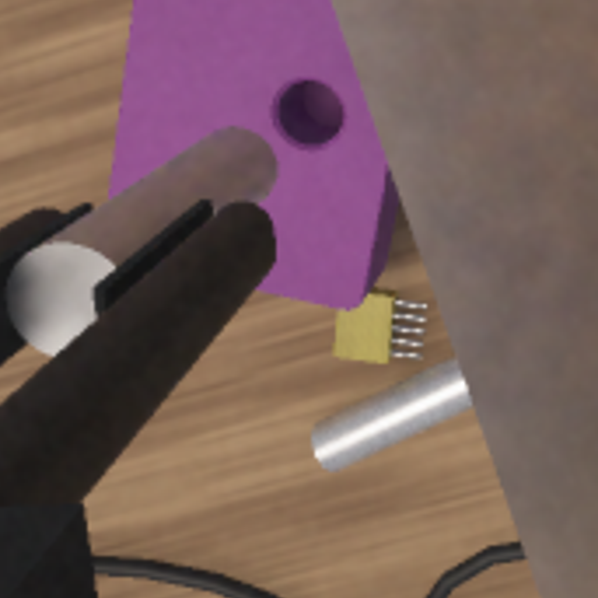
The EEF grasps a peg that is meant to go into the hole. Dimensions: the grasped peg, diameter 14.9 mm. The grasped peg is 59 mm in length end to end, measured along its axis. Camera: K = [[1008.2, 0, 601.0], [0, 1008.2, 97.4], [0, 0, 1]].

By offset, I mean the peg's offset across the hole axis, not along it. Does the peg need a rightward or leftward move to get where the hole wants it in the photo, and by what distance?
Leftward, 3.8 mm
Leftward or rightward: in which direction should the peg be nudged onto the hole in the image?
Leftward
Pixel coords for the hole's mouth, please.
[309, 114]
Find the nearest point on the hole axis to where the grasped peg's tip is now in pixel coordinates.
[215, 178]
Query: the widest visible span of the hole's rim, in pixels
68
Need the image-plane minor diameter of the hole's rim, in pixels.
63
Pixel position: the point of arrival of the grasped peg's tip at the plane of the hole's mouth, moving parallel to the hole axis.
[325, 105]
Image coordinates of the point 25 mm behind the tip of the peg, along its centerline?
[180, 211]
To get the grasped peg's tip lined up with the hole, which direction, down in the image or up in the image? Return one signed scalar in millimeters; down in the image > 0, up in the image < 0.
2.0
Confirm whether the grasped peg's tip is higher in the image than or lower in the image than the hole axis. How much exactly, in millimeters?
2.0 mm higher
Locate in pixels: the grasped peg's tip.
[235, 167]
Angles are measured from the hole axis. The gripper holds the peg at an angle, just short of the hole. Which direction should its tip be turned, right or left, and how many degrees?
Right, 3 degrees
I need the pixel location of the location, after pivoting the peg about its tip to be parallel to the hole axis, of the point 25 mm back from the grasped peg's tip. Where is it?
[171, 212]
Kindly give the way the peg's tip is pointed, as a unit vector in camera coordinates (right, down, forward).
[-0.02, -0.20, 0.98]
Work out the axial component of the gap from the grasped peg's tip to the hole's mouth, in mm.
51.0
